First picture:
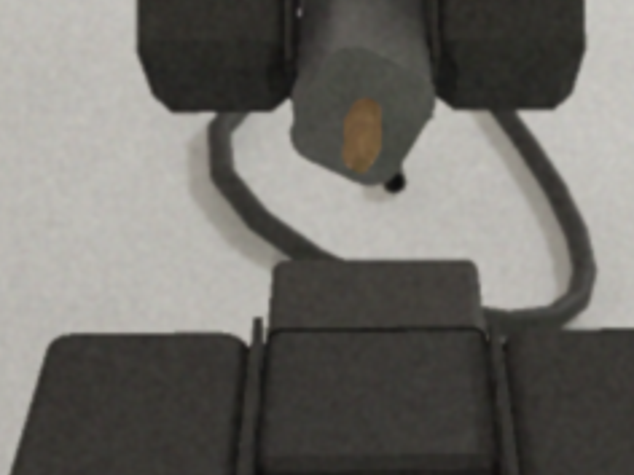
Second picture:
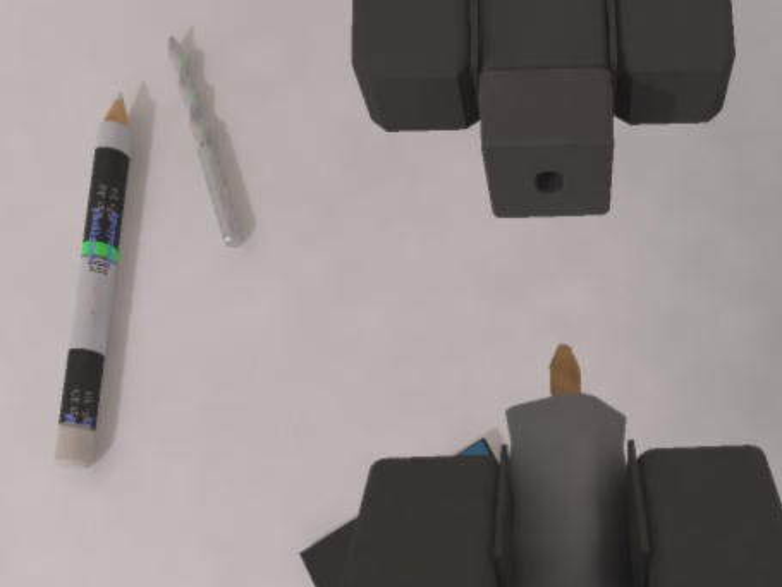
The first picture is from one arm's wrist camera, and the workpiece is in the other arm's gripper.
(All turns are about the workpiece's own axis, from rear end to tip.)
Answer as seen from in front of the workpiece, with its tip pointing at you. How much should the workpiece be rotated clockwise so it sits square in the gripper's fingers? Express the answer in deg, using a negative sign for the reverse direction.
-28.7
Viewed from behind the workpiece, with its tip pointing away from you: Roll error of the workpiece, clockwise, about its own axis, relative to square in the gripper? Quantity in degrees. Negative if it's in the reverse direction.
-28.7
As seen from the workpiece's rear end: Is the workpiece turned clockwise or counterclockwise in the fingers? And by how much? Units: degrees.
counterclockwise, 28.7°
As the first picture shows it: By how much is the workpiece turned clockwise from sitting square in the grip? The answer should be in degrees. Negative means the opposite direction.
28.7
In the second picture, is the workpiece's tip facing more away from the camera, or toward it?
away
